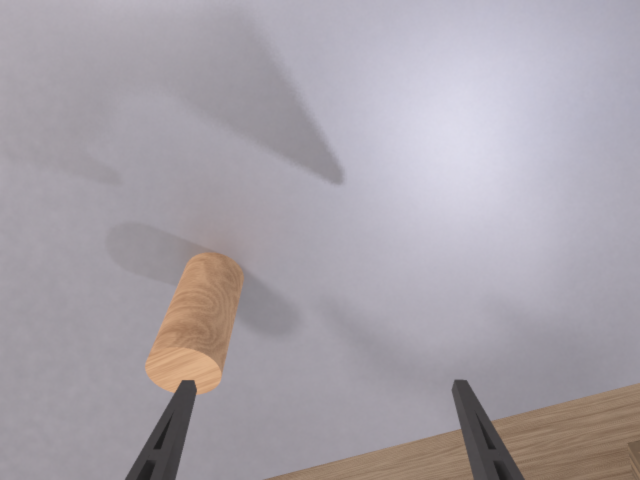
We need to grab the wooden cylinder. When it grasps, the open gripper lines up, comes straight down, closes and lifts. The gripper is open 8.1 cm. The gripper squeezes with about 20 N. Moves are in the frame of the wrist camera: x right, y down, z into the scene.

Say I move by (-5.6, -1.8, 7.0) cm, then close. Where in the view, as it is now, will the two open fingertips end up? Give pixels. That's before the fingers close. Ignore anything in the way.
(121, 298) and (289, 297)

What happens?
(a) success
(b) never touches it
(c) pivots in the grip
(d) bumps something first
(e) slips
a

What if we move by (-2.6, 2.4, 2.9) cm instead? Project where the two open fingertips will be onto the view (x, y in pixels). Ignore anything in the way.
(150, 422) and (361, 422)
